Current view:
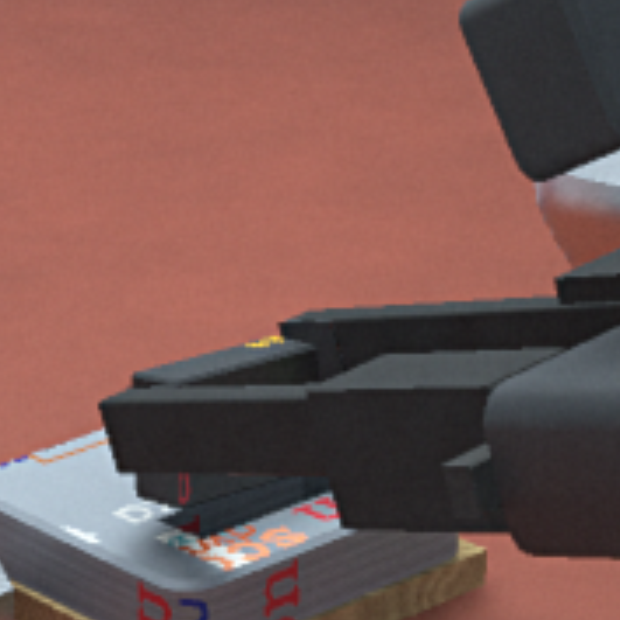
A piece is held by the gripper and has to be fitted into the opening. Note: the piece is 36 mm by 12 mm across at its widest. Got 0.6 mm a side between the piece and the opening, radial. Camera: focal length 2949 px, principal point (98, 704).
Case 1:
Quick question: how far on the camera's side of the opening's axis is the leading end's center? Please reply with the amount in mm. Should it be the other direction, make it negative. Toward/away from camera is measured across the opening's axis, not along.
1.1

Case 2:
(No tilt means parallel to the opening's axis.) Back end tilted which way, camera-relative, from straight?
Away from the camera.

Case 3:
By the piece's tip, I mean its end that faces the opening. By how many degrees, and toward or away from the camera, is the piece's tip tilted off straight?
6.9 degrees, toward the camera.

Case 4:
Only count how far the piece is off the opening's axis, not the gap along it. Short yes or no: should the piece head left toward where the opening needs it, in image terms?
No

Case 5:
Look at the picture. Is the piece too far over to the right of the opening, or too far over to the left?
left

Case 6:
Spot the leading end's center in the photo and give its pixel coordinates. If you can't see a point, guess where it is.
(229, 484)

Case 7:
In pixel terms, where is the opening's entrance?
(253, 501)

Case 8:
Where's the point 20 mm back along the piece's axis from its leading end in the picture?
(225, 380)

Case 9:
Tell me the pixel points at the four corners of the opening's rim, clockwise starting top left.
(155, 519), (302, 465), (350, 484), (202, 540)

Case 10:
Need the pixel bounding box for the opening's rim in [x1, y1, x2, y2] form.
[155, 465, 350, 540]

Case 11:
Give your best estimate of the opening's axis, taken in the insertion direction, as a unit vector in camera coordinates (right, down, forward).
[0.04, 0.89, 0.46]

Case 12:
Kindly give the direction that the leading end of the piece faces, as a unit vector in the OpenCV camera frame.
[0.05, 0.94, 0.35]
